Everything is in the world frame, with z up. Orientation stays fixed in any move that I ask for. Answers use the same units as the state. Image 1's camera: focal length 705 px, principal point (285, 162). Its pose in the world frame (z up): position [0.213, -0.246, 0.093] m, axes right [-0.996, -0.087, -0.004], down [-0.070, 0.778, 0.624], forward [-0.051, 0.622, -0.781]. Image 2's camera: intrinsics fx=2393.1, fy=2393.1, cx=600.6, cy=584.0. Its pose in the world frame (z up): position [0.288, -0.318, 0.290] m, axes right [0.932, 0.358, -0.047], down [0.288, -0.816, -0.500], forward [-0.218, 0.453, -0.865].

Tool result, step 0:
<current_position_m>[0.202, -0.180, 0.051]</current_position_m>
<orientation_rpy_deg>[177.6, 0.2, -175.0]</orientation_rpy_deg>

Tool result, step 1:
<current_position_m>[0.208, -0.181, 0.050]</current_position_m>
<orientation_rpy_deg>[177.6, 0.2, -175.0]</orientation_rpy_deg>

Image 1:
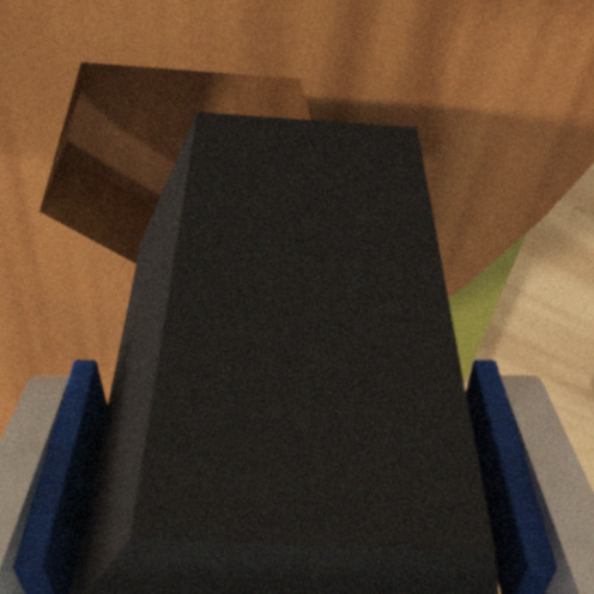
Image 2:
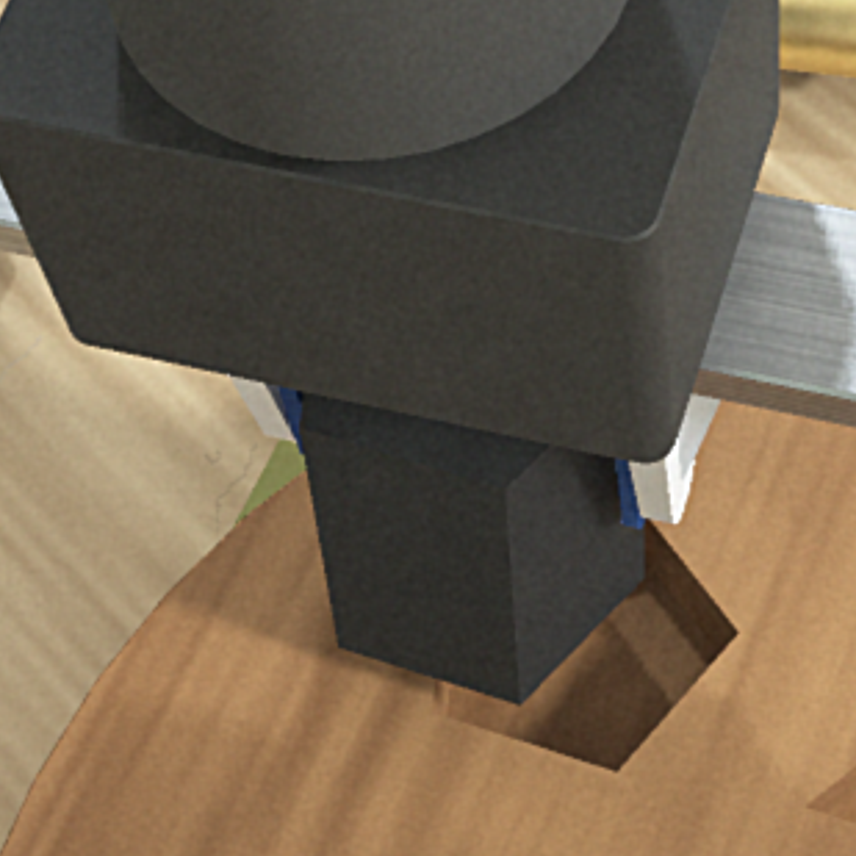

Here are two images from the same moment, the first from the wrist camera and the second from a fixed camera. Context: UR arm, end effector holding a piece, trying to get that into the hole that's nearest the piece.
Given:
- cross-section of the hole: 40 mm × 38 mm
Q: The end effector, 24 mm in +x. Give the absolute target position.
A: [0.232, -0.181, 0.050]
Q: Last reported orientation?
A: [177.6, 0.2, -175.0]
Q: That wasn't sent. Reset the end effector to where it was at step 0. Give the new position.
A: [0.202, -0.180, 0.051]
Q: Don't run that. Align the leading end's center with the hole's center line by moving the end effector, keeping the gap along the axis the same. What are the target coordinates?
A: [0.221, -0.183, 0.050]
